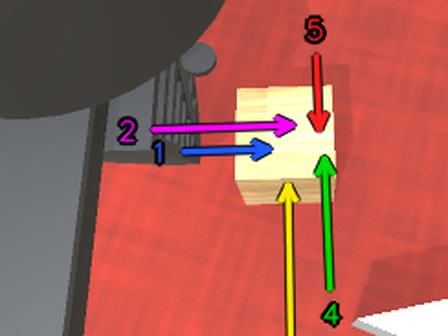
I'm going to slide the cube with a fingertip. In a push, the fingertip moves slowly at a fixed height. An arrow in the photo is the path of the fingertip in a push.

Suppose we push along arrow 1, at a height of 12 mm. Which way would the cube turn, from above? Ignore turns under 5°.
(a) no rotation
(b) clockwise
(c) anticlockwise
a
